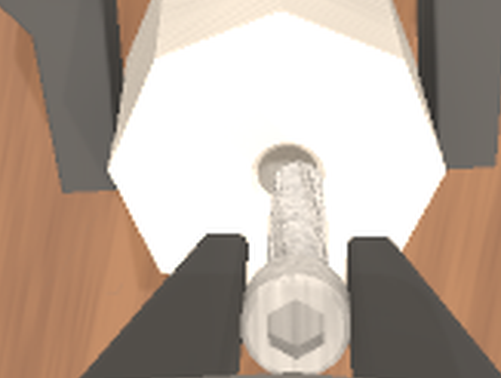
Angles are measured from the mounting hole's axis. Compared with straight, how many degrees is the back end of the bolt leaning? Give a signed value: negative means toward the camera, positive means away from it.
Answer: -13°
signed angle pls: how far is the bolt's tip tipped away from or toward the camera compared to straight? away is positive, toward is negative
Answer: +13°
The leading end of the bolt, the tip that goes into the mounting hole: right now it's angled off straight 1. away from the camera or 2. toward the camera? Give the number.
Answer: 1
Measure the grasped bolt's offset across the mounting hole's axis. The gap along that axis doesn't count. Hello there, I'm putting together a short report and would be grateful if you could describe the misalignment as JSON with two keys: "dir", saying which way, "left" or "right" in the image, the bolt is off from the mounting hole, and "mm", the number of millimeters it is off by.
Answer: {"dir": "right", "mm": 2}
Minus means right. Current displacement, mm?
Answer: -2 mm
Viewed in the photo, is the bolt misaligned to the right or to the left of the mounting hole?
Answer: Right
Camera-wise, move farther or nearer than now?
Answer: Nearer
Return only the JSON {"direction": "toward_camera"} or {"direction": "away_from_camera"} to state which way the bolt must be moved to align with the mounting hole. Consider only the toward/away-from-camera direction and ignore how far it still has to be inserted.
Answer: {"direction": "toward_camera"}
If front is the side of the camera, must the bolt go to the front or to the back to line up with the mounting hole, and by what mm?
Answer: To the front, 1 mm.
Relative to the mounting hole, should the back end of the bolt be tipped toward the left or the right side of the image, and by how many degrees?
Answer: Toward the right side, 2 degrees
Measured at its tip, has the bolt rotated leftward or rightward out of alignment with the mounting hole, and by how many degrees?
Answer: Rightward, 2°
